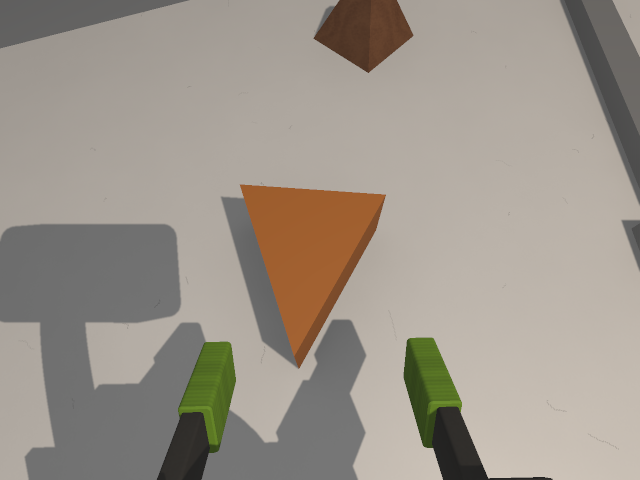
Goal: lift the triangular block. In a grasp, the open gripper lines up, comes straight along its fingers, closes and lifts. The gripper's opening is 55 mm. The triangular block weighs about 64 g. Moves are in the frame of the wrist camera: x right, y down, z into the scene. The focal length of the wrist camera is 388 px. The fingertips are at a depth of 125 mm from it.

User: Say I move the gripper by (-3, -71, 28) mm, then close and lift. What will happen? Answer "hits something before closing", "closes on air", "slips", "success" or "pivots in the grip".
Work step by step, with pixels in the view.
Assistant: Open fingertips: (241, 159) and (380, 157)
Their height above the table: 48 mm
Way in: clear.
Between the pads: nothing. They close 13 mm to the side of it.
Answer: closes on air
